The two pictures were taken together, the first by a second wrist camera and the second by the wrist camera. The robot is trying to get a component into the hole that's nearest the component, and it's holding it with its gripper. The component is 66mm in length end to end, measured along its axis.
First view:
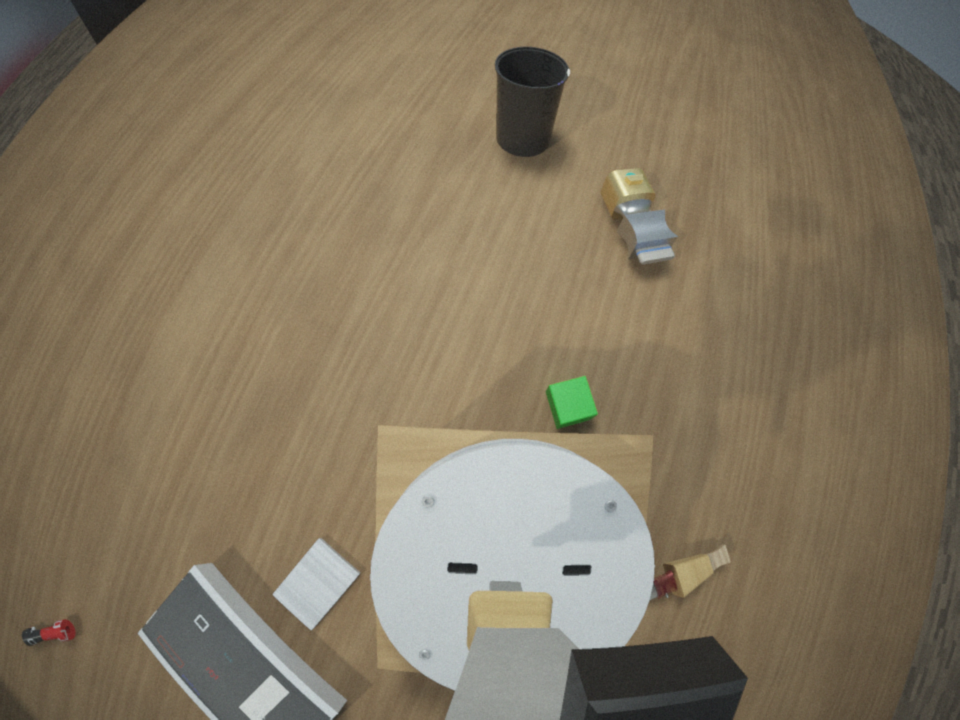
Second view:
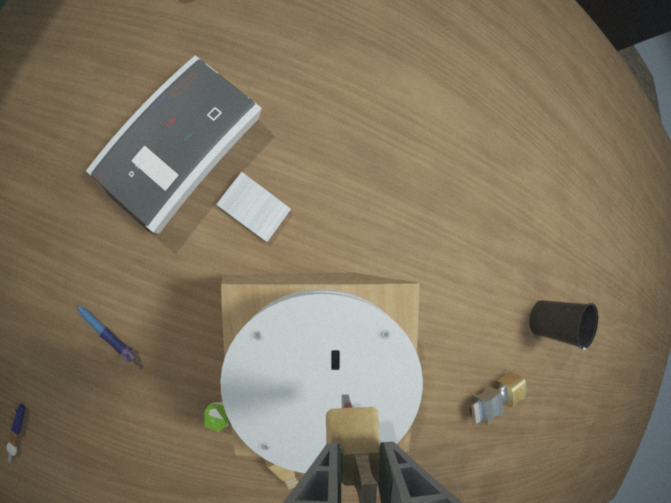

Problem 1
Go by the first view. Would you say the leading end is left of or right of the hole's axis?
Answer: Right
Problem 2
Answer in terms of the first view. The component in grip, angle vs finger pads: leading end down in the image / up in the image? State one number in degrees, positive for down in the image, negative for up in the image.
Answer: 4
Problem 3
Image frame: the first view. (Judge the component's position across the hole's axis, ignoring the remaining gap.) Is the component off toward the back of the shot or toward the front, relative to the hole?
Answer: Toward the front
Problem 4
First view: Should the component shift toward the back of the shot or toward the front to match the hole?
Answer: Toward the back
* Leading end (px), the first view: (505, 585)
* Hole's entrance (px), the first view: (462, 568)
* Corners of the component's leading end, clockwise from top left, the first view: (490, 580), (520, 581), (519, 590), (489, 589)
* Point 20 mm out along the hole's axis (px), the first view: (460, 590)
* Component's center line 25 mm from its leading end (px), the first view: (509, 621)
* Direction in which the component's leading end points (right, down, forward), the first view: [0.01, 0.07, 1.00]
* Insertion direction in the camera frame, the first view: [-0.01, 0.06, 1.00]
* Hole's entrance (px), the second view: (335, 360)
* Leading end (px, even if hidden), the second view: (345, 403)
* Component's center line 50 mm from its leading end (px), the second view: (360, 468)
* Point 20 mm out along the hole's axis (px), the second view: (338, 374)
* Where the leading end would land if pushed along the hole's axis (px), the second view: (341, 385)
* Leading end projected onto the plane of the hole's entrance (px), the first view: (501, 562)
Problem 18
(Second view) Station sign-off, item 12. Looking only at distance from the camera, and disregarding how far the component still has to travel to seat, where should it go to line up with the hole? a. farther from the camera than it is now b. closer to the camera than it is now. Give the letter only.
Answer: b
